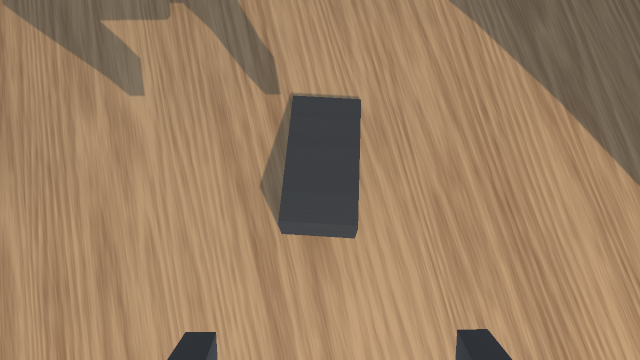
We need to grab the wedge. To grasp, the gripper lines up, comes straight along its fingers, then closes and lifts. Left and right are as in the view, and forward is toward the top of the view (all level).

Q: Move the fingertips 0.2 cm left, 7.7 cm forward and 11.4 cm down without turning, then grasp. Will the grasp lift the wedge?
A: Yes

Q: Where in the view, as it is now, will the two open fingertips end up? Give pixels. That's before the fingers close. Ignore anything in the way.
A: (263, 196) and (387, 195)
